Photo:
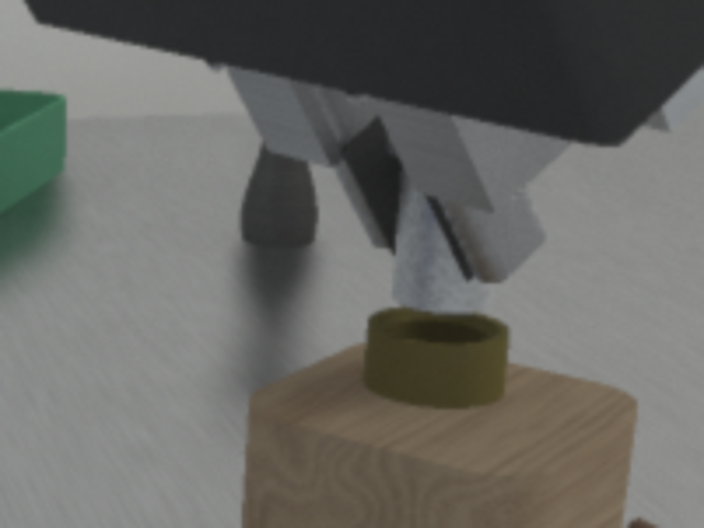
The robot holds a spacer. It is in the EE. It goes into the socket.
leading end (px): (440, 299)
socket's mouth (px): (438, 325)
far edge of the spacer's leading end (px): (441, 286)
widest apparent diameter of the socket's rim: 102 px
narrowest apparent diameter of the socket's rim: 28 px
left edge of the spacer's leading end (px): (391, 295)
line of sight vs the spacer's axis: 74 degrees
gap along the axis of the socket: 4.8 mm
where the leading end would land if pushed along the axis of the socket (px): (438, 325)
